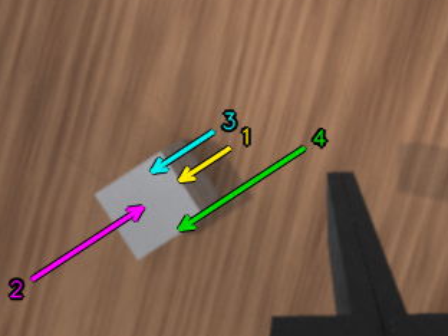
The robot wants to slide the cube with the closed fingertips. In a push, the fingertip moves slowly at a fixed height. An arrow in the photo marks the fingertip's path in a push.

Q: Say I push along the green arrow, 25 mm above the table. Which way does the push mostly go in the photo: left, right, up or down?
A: left

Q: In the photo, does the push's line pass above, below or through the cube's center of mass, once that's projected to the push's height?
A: Below it

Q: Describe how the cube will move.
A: It slides, and turns clockwise by about 30° (seen from above).
